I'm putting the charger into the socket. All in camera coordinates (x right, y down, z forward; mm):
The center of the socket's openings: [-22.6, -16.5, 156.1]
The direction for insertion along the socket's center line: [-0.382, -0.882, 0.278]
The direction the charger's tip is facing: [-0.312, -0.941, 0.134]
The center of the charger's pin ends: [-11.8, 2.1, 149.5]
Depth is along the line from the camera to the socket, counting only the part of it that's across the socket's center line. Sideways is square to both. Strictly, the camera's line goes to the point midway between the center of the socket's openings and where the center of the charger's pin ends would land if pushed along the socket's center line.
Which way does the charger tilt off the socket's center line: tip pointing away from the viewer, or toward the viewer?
toward
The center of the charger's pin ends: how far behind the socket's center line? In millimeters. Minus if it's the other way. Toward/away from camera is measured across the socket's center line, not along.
-1
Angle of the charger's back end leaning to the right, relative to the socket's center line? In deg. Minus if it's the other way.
-4
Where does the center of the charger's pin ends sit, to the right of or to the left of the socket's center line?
right
